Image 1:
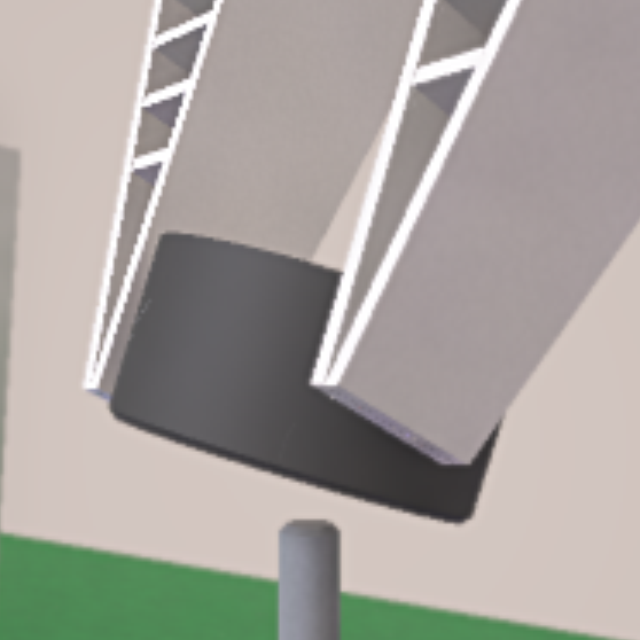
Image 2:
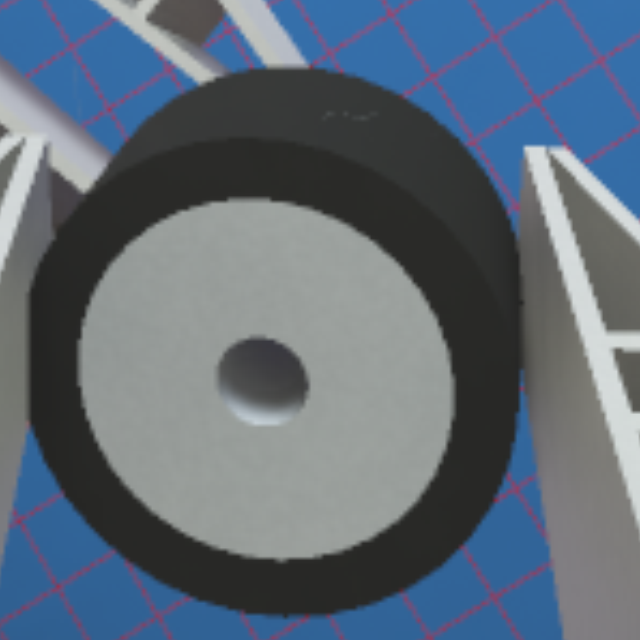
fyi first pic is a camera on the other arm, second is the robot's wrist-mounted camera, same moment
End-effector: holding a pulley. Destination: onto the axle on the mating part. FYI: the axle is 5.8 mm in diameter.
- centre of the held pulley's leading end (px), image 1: (288, 469)
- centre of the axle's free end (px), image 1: (309, 523)
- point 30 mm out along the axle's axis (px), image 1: (309, 196)
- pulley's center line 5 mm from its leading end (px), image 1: (304, 417)
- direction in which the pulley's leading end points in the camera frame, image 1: [-0.29, 0.96, 0.02]
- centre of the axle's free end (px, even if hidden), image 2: (306, 300)
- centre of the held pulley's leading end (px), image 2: (300, 276)
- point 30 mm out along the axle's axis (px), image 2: (275, 367)
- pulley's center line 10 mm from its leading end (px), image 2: (279, 335)
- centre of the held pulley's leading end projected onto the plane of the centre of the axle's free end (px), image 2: (305, 268)
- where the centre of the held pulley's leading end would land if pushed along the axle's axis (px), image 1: (288, 526)
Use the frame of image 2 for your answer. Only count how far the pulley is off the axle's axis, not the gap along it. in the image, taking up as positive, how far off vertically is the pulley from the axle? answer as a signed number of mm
+2.5 mm
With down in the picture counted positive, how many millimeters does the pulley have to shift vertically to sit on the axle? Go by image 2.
2.5 mm
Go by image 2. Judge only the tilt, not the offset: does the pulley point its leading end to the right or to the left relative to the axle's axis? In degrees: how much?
5.4 degrees right
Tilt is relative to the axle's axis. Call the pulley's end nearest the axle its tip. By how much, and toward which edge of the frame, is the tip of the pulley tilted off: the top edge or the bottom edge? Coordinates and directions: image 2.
17.2° toward the top edge
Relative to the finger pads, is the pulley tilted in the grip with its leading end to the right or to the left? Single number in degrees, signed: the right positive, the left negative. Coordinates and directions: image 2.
9.2
